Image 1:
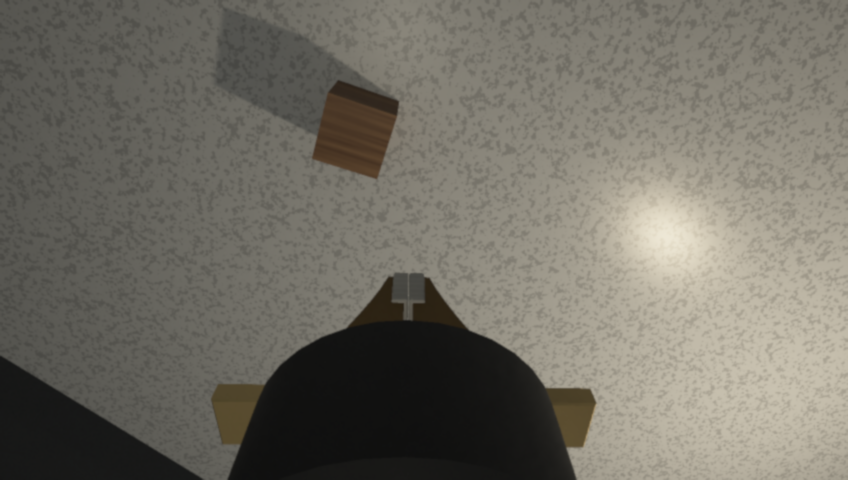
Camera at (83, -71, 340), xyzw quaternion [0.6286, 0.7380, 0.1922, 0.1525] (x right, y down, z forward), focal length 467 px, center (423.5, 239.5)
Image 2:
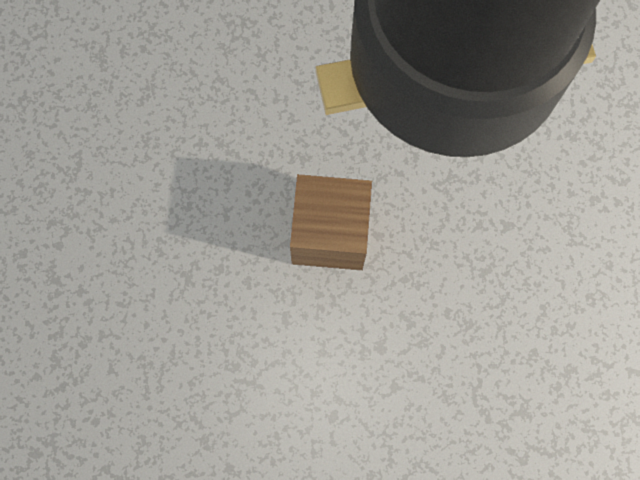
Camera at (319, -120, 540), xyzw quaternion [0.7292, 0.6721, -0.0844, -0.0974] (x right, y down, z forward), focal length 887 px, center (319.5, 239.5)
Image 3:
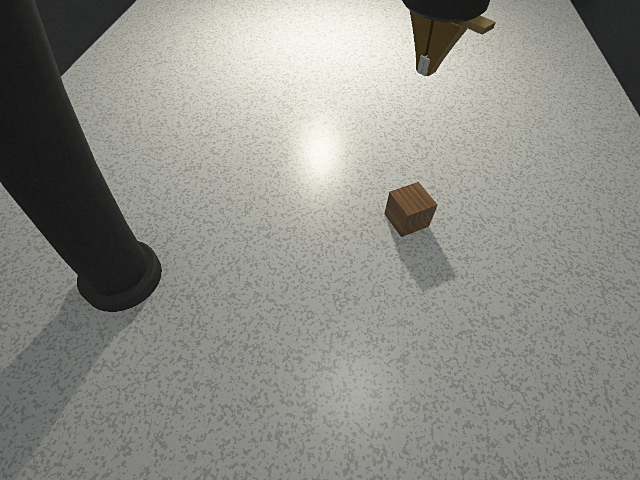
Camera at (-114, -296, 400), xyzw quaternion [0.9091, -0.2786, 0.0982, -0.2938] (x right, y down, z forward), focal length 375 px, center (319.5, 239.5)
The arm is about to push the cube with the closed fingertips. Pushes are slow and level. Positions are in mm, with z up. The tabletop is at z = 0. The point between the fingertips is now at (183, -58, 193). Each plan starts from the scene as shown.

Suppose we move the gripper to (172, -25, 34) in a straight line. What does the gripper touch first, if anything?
Nothing

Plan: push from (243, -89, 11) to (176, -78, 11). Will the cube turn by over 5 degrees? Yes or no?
Yes

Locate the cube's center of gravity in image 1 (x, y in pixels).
(357, 128)

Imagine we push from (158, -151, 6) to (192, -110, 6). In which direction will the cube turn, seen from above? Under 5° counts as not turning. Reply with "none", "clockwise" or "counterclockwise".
counterclockwise

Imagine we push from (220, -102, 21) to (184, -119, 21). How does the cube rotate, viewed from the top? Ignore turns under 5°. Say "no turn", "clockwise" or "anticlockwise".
clockwise

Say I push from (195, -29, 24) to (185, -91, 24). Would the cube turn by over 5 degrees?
Yes

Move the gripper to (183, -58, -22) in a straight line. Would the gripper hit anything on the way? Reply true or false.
true

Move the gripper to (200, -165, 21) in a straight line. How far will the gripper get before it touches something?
All the way

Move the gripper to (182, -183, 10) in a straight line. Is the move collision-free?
Yes
